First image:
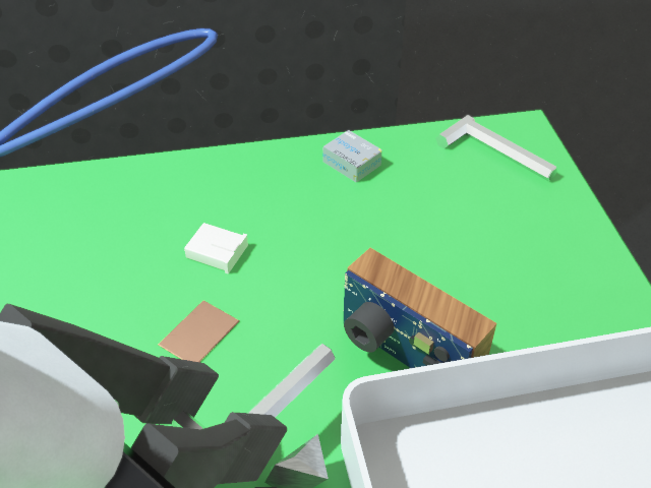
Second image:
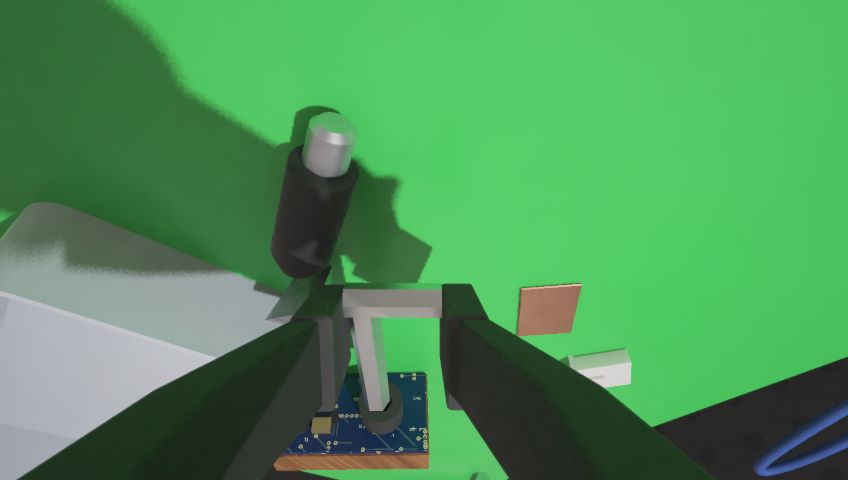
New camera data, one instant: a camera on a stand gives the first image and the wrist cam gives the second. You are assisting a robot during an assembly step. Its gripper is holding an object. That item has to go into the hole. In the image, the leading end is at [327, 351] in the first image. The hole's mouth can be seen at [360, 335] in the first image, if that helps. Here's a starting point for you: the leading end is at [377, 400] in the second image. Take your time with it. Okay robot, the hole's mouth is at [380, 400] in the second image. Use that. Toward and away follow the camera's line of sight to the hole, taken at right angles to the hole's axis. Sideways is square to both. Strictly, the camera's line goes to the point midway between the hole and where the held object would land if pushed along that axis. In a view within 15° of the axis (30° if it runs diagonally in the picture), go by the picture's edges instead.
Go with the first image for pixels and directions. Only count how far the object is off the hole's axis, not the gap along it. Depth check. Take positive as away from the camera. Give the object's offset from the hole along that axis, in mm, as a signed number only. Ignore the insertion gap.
-9.2
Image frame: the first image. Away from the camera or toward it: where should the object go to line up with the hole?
Away from it
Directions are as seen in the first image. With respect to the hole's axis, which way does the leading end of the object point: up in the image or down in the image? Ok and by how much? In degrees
0°
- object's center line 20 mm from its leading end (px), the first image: [295, 382]
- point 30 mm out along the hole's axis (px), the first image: [315, 378]
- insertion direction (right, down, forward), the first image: [0.65, -0.54, 0.53]
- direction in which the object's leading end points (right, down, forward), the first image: [0.64, -0.54, 0.54]
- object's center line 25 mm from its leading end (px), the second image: [372, 367]
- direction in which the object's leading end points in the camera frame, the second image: [0.01, 0.69, 0.73]
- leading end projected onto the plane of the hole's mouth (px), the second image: [380, 424]
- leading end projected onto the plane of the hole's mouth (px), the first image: [360, 320]
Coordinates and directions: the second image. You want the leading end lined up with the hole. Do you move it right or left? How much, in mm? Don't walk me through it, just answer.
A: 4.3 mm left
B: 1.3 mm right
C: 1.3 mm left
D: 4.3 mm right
B
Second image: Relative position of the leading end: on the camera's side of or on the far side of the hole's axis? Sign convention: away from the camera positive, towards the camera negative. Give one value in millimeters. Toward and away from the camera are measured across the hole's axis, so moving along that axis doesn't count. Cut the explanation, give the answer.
-10.3
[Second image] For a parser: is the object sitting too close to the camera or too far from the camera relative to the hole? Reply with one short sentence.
It is too close to the camera.
